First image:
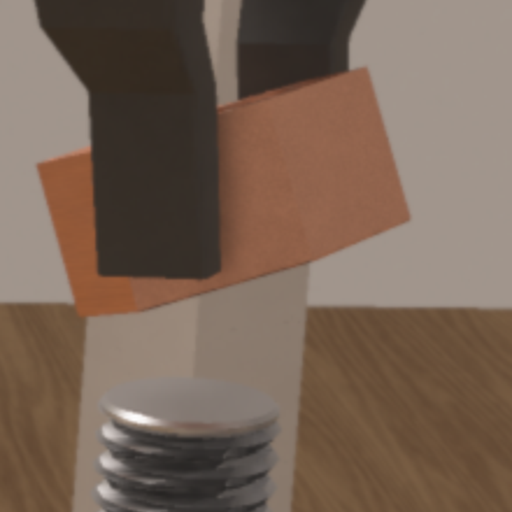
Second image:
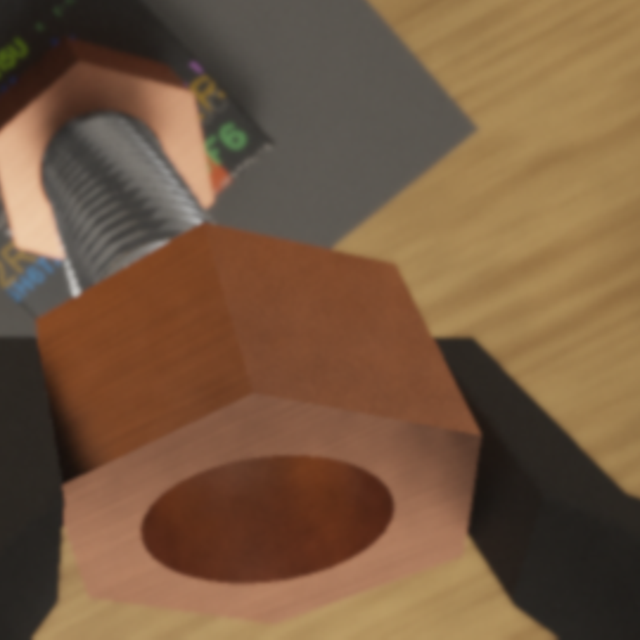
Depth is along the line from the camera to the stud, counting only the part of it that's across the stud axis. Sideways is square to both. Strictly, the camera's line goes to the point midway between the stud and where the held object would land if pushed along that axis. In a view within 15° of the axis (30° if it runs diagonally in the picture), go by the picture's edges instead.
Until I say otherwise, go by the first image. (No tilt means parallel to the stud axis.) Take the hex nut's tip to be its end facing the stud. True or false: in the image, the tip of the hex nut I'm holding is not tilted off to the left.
True
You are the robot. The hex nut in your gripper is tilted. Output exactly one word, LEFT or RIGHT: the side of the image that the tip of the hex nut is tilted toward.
RIGHT
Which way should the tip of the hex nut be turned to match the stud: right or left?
Left
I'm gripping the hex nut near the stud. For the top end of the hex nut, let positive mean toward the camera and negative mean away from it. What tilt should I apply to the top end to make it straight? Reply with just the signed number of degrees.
8
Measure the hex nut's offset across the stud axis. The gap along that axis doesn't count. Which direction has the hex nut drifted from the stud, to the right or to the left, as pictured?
It has drifted to the right.
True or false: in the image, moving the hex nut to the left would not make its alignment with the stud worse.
True
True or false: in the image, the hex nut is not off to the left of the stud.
True
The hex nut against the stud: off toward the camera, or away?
toward the camera
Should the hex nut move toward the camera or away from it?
away
